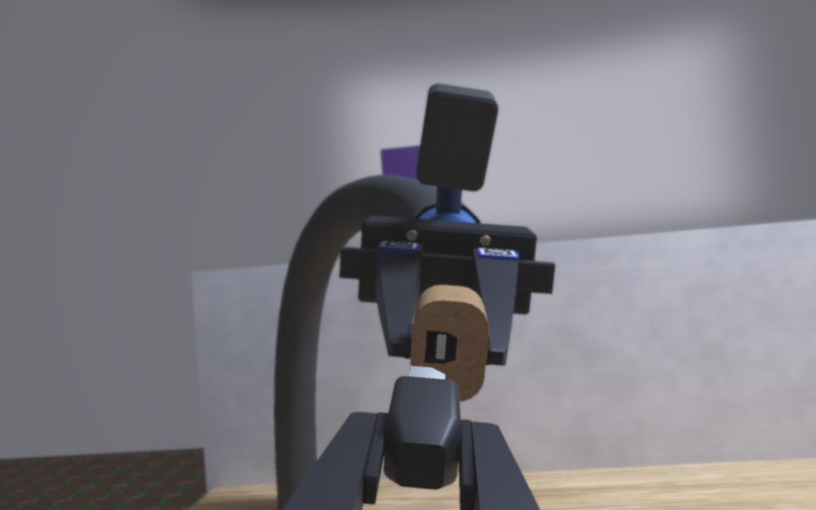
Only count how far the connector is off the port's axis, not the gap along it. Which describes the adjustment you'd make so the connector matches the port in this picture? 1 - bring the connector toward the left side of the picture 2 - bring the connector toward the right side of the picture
2
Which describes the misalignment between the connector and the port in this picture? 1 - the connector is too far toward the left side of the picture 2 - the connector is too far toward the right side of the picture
1
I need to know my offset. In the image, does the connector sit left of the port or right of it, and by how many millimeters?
Left of it, 2.9 mm
